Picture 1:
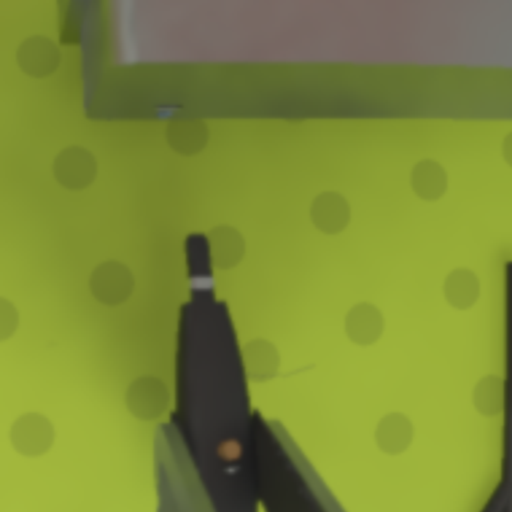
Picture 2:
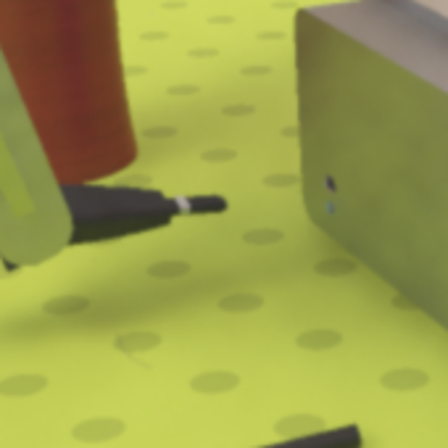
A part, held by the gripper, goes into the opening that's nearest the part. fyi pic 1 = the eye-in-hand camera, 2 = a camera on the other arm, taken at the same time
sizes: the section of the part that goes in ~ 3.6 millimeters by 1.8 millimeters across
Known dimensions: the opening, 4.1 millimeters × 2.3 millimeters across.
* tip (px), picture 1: (195, 234)
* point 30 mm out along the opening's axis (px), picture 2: (146, 219)
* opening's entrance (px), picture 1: (168, 107)
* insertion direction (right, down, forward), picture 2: [0.84, -0.18, 0.52]

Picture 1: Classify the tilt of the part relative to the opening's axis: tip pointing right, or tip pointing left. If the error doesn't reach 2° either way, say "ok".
left
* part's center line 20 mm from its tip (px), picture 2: (96, 212)

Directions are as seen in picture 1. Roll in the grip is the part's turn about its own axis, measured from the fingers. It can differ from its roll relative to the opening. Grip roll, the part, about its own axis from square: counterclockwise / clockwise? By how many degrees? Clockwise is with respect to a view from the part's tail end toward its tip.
Hard to tell from this view: somewhere between 20° clockwise and 9° counterclockwise. A closer look or another angle would help.

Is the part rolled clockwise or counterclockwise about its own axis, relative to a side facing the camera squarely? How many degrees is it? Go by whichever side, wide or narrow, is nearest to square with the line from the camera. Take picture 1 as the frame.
Hard to tell from this view: probably between 38° clockwise and 12° counterclockwise. I'd look again from closer, or from another side.

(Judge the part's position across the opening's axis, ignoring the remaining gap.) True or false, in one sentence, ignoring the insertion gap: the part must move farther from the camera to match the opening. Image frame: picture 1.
True, it must move farther from the camera.
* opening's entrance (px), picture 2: (329, 183)
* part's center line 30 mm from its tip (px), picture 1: (216, 448)
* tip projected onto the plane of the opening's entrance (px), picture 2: (336, 181)

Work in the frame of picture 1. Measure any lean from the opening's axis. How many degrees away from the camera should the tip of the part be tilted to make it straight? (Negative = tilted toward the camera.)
-7°

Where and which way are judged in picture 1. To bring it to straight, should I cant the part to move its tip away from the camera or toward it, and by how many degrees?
Tip toward the camera, 7°
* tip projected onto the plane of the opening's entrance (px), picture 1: (189, 105)
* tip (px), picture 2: (225, 203)

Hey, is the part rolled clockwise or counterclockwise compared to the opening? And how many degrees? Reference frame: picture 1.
Can't tell exactly from this view: probably between 21° clockwise and 8° counterclockwise. A closer look or another angle would help.
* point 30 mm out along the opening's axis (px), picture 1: (178, 316)
